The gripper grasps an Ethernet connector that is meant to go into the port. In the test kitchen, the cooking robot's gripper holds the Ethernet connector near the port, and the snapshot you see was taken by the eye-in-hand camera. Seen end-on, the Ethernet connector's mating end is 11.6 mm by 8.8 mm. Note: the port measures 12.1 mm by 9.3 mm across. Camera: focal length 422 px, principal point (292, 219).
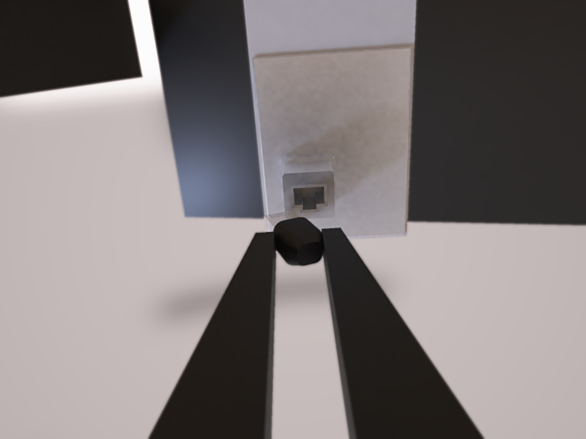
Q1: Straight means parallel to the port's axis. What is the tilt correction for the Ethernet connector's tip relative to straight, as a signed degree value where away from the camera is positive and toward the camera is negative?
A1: -1.6°

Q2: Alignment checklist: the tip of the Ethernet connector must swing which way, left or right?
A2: right

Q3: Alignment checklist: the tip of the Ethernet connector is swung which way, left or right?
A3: left

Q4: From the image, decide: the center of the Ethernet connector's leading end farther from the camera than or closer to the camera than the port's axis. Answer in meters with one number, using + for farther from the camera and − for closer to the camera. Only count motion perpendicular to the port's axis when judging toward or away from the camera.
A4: 0.0093

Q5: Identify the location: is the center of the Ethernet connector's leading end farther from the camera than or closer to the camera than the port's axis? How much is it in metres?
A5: Farther, 0.0093 m

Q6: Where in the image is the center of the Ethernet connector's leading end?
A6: (278, 220)

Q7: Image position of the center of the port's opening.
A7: (309, 196)

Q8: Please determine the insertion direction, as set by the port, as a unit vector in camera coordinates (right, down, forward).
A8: [0.02, -0.38, 0.93]

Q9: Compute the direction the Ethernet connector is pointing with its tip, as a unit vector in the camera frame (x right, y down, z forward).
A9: [-0.36, -0.34, 0.87]

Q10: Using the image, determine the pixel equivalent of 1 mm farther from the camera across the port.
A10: 2.4

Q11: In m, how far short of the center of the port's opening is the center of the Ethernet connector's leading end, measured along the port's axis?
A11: 0.0043 m

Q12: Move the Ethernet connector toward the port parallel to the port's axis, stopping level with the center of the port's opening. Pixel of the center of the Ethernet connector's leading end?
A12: (278, 216)
